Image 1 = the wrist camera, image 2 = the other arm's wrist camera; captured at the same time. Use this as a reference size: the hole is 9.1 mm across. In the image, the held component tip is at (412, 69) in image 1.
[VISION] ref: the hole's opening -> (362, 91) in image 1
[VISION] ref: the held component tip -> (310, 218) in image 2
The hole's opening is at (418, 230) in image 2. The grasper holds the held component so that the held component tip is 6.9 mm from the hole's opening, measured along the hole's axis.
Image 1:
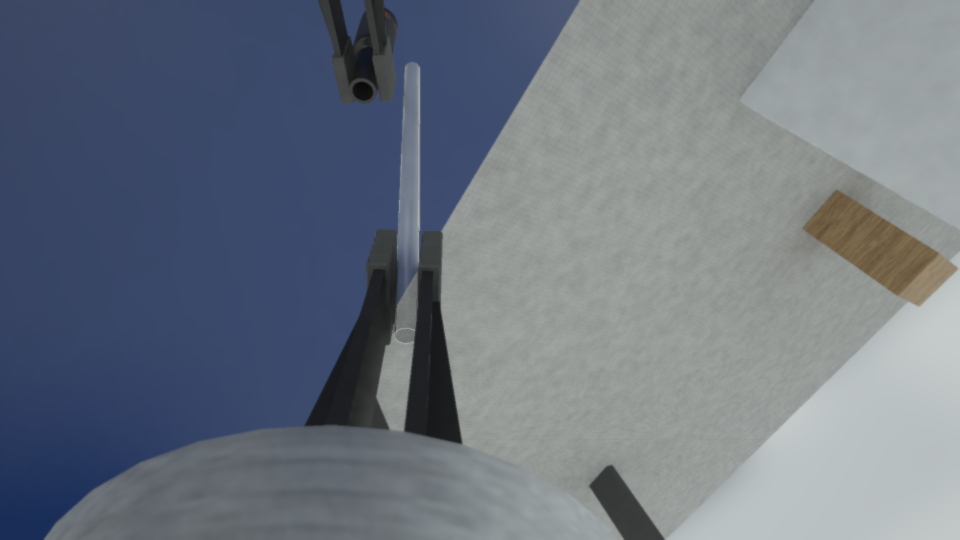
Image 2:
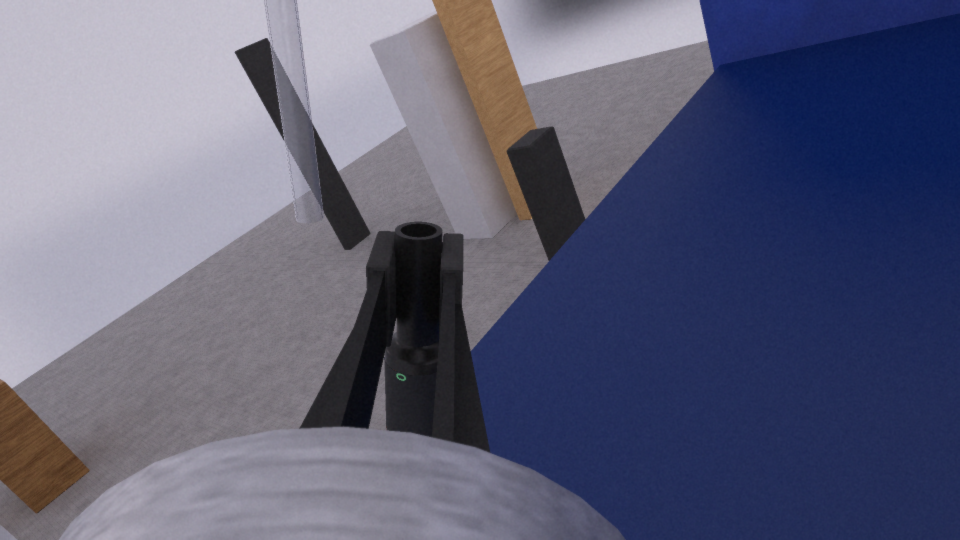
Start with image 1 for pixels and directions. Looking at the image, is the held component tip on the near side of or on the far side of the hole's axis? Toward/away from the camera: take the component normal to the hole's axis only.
Near side
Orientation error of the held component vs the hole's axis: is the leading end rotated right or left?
Left
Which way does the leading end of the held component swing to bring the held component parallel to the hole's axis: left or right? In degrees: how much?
Right, 3°
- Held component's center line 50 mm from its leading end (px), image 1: (410, 134)
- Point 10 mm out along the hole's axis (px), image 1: (359, 102)
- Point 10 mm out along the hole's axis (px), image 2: (418, 192)
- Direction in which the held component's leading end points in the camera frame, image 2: [0.00, 0.90, 0.44]
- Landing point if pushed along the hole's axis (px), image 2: (312, 246)
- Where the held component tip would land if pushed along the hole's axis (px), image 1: (413, 61)
